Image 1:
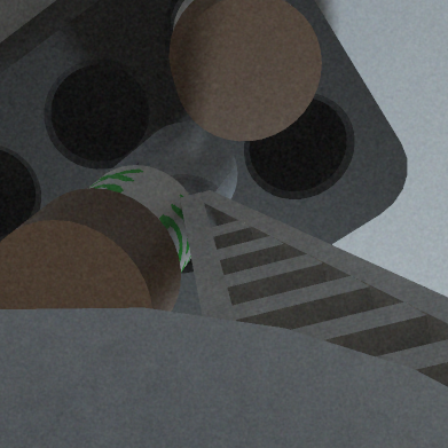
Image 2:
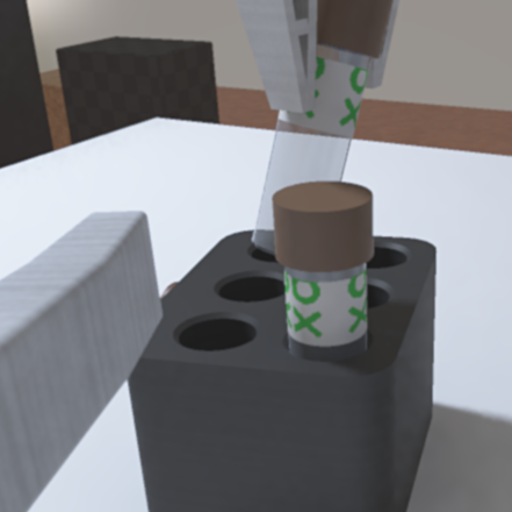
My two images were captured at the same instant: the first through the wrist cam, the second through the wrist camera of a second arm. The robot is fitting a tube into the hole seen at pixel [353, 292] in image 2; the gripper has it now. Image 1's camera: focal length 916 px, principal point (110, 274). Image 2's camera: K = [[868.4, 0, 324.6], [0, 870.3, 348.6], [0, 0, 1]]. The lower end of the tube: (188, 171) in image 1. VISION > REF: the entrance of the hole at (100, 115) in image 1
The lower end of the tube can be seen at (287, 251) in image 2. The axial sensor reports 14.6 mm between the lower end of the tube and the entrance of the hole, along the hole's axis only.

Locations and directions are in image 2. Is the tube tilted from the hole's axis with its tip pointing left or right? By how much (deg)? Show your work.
Tip at (287, 251)
50 mm back along its center line: (332, 51)
If it were straight, that would be at (275, 48)
The difference has a component of 56.8 px right
At about 4.24 px/mm, that's 56.8 / 4.24 = 13.4 mm
Its rear end leans asin(13.4 / 50) = 16° that way, so its tip points left
So: 16° left
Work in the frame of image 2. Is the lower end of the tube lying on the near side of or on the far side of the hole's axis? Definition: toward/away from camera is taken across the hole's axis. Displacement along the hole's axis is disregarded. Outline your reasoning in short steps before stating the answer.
Image 2: tip at (287, 251), hole at (353, 292)
Image 1: tip at (188, 171), hole at (100, 115)
Let g be the gap along the axis, d the offset away from image 2's camera, and s the offset to the right in image 2
s ≈ -17.0 mm
In image 2 it looks 11.0 mm out along the axis: 0.91 g + 0.4 d + 0.02 s = 11.0
In image 1 it looks 9.6 mm out along the axis: 0.26 g + 0.78 d - 0.58 s = 9.6
Solving: g = 14.8 mm, d = -5.3 mm
So: Near side
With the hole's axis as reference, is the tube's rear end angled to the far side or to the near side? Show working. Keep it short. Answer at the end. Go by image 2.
If it were straight, the tube would be seen about 69° from end-on
It's seen about 79° from end-on
Its rear end leans 79 - 69 = 10° to the far side, so its tip points to the near side
So: Far side
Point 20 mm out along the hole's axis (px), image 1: (99, 144)
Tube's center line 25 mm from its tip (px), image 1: (151, 211)
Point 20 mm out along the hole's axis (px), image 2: (352, 222)
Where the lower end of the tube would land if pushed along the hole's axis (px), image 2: (290, 303)
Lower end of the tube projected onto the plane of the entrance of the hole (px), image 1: (182, 148)
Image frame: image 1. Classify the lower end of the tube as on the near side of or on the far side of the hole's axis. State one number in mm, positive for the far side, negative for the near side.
8.7
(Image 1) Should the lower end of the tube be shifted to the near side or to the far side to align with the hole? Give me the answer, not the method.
Near side
